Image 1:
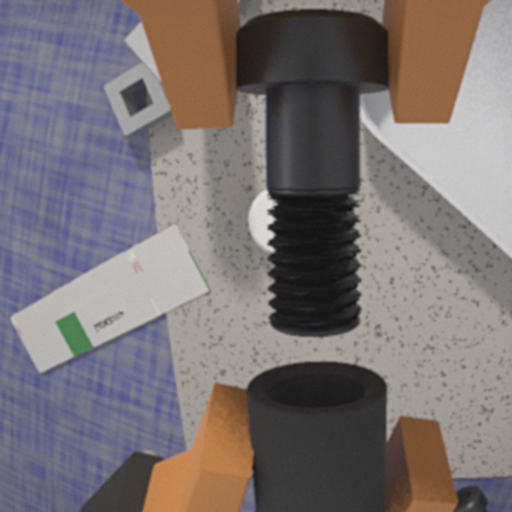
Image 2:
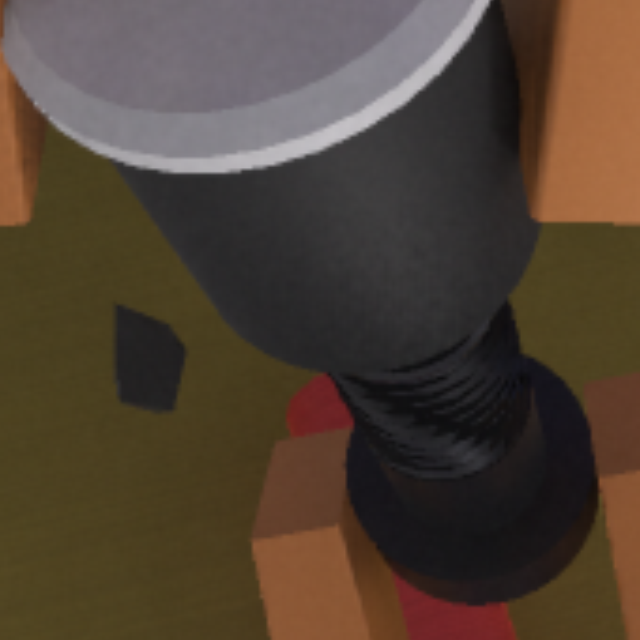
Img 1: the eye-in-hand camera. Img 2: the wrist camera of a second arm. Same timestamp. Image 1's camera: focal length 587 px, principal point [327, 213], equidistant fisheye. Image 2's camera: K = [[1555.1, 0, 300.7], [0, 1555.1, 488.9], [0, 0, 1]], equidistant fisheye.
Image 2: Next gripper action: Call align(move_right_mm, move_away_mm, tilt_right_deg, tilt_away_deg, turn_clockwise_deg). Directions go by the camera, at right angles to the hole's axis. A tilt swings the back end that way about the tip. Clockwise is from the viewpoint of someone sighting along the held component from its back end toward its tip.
align(0.1, 0.3, 1, 0, 0)
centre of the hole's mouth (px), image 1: [316, 384]
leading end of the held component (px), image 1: [315, 324]
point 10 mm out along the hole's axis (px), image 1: [315, 330]
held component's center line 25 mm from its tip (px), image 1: [313, 175]
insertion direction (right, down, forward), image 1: [0.02, 0.99, 0.10]
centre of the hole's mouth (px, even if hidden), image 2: [366, 212]
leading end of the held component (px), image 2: [397, 284]
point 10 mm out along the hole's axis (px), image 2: [394, 275]
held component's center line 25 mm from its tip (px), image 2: [447, 406]
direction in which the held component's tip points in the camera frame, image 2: [-0.24, -0.32, -0.92]
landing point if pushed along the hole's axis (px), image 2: [366, 215]
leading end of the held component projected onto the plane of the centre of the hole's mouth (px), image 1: [316, 384]
